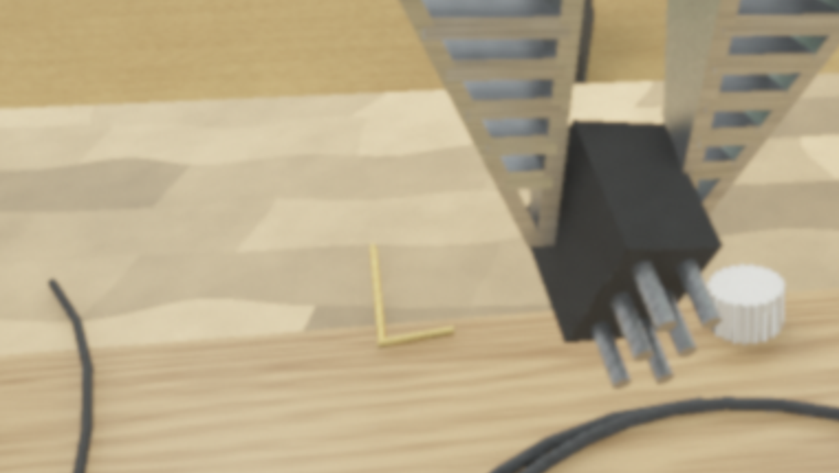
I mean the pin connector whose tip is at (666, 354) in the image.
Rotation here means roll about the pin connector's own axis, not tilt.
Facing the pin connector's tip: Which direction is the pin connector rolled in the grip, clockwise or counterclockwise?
Clockwise
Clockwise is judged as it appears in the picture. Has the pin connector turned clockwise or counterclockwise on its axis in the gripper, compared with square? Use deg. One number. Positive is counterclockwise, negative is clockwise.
-13
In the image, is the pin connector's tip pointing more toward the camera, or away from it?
Toward
